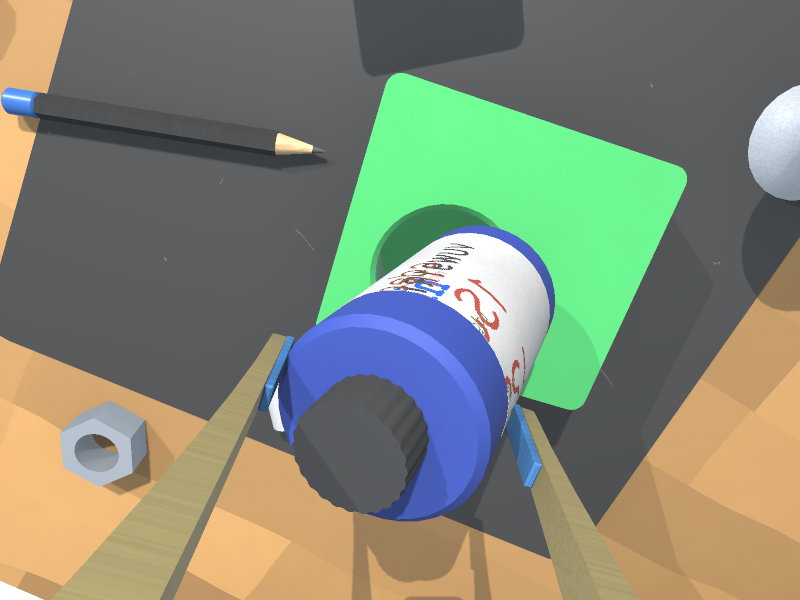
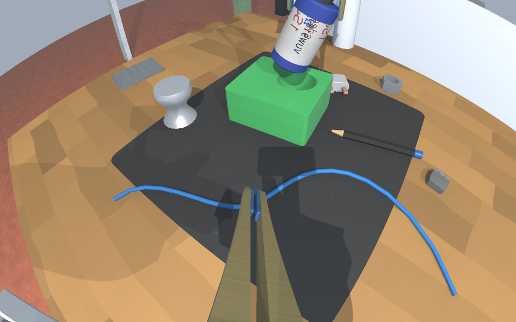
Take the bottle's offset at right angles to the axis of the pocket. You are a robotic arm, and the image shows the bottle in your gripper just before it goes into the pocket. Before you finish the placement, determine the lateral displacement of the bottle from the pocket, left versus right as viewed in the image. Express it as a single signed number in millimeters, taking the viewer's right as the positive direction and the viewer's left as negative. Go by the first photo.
+11.1 mm
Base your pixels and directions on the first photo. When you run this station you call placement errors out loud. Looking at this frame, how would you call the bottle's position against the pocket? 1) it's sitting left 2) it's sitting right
2
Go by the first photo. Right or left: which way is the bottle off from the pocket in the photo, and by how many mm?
Right, 11.1 mm
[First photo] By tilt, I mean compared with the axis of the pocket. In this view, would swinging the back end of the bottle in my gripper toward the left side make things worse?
Yes
